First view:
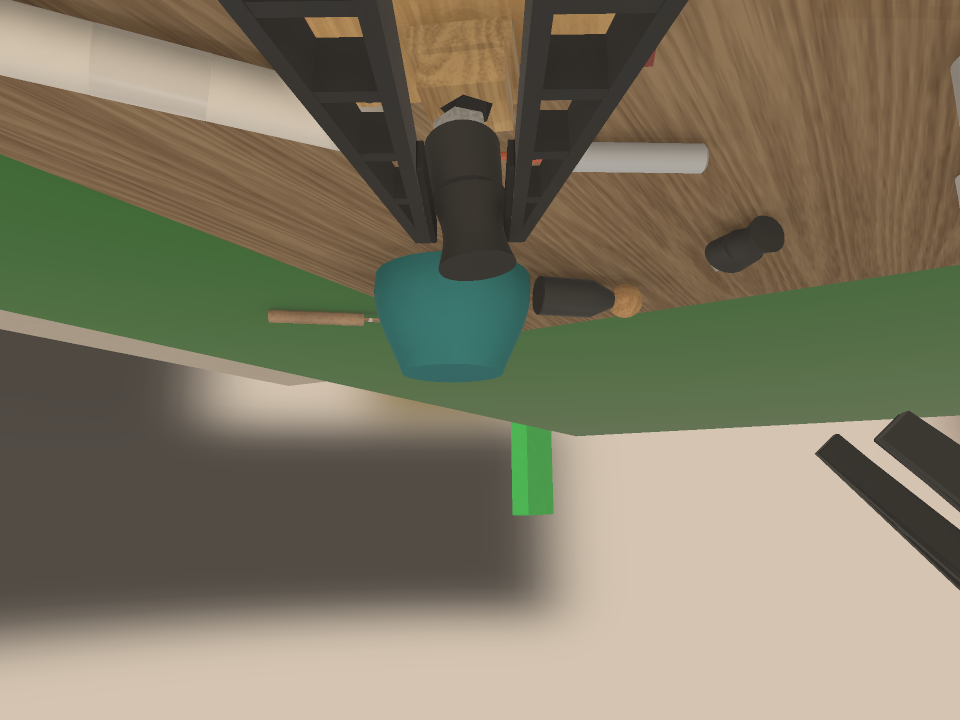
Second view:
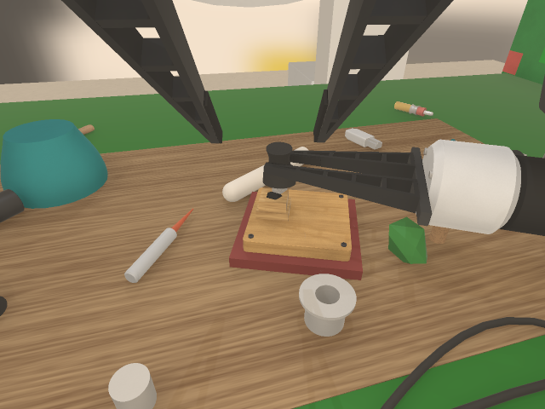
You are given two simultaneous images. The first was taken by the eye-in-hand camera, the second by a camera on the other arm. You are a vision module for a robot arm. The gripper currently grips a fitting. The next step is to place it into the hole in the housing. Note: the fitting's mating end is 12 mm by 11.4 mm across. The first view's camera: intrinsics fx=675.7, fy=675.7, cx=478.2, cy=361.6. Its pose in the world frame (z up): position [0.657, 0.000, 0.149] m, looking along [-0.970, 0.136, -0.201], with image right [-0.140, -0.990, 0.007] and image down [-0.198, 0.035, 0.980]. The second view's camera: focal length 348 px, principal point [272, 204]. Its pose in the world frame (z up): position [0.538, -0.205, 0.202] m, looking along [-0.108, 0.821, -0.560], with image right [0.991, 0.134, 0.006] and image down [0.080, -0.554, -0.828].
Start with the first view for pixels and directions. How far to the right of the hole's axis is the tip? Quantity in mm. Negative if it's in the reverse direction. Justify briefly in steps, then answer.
Tip at [458, 120], hole at [467, 110]
Gap along the axis ≈ 4.9 mm
Pushed straight in, it lands at [458, 102]
Its miss has a component of 8.9 px to the left
Scale that way ≈ 4.13 px/mm
Offset = 8.9 / 4.13 = 2.2 mm
Answer: -2.2
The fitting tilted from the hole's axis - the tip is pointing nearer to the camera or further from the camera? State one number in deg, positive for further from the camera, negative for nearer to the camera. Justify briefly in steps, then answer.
Tip at [458, 120]
30 mm back along its center line: [474, 237]
If it were straight, that would be at [458, 239]
The difference has a component of 0.6 px nearer to the camera
At about 1.66 px/mm, that's 0.6 / 1.66 = 0.4 mm
Its rear end leans asin(0.4 / 30) = 1° that way, so its tip points further from the camera
Answer: 1
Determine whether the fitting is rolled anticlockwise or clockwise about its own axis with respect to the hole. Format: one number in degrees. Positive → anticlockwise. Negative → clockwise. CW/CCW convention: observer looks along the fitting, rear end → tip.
-1
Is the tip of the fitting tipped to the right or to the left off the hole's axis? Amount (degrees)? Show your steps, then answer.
Tip at [458, 120]
30 mm back along its center line: [474, 237]
If it were straight, that would be at [458, 239]
The difference has a component of 15.2 px to the right
At about 4.36 px/mm, that's 15.2 / 4.36 = 3.5 mm
Its rear end leans asin(3.5 / 30) = 7° that way, so its tip points to the left
Answer: 7 deg left
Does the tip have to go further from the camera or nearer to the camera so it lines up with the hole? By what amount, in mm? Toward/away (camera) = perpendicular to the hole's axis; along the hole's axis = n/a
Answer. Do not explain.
3.6 mm further
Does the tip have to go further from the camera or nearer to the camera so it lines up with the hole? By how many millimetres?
3.6 mm further
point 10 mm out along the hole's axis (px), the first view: [467, 148]
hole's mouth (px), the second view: [274, 195]
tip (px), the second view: [279, 189]
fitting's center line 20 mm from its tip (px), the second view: [279, 168]
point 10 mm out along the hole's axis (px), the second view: [274, 184]
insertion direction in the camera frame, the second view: [-0.01, 0.83, 0.56]
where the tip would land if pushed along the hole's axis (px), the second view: [279, 194]
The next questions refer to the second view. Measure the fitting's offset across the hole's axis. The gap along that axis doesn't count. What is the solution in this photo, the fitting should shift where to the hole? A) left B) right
A
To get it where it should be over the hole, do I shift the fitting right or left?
left
